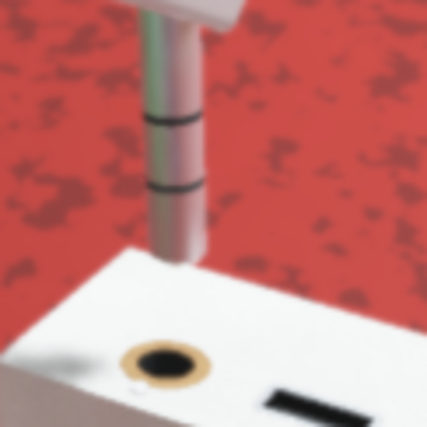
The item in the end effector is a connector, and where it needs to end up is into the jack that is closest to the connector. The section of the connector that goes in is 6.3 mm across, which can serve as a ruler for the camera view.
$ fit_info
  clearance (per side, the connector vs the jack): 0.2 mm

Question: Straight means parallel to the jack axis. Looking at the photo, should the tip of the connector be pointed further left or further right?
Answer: It should be pointed further left.

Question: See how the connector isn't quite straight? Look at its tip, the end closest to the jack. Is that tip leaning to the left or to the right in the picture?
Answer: Right

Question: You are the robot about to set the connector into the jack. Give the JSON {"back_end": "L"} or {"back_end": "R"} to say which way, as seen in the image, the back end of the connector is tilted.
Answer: {"back_end": "L"}

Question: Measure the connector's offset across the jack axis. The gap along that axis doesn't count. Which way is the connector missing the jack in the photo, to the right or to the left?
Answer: It's missing it to the right.

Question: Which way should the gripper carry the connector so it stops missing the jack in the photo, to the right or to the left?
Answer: It should carry it to the left.
